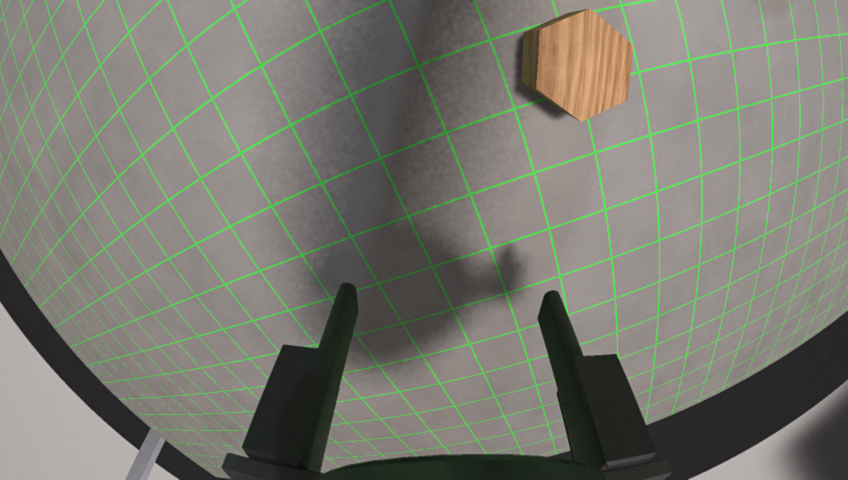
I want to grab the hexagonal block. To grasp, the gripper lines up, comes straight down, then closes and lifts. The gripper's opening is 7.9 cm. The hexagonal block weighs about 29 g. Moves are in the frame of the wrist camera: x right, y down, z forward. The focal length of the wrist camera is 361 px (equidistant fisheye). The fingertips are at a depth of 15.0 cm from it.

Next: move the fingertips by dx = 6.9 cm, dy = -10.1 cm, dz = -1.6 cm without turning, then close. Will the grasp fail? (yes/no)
no
